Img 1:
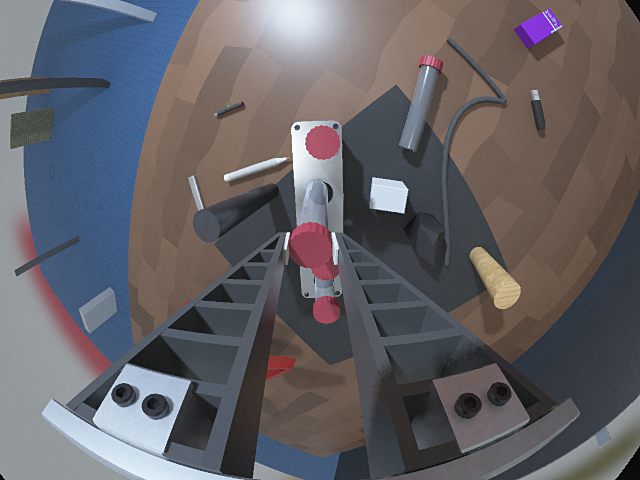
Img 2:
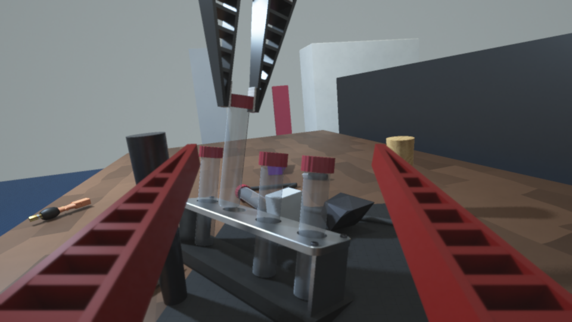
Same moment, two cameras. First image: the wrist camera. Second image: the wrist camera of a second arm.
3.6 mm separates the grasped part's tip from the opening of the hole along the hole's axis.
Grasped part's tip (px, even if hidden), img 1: (317, 190)
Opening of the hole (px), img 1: (321, 193)
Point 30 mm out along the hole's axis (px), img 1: (323, 200)
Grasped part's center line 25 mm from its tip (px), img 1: (316, 200)
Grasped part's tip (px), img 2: (229, 205)
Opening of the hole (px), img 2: (234, 209)
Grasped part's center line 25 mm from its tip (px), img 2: (231, 178)
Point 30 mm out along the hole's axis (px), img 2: (237, 177)
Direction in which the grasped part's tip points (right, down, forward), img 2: [-0.13, 0.98, 0.17]
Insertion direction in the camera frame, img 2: [-0.08, 1.00, 0.03]
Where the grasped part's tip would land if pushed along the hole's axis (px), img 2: (228, 209)
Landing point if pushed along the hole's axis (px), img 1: (317, 189)
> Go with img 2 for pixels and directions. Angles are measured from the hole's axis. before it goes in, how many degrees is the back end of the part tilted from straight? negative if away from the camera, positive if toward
+8°
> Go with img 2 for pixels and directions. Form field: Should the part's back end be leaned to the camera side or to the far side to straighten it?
The back end should be leaned 8° to the far side.
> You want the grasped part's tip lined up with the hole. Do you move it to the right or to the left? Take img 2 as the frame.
Right
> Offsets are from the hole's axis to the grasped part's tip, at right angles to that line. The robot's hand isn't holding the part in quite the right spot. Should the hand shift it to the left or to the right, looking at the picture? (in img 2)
It should shift it to the right.
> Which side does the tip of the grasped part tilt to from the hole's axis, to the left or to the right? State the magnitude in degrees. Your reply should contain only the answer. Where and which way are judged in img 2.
1 degree left
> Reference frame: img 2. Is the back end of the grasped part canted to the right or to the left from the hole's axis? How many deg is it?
1 degree right
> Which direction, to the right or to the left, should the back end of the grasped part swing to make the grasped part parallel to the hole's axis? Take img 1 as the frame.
Right
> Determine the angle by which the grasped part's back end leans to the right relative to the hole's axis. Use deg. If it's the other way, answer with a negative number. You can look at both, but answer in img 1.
-4
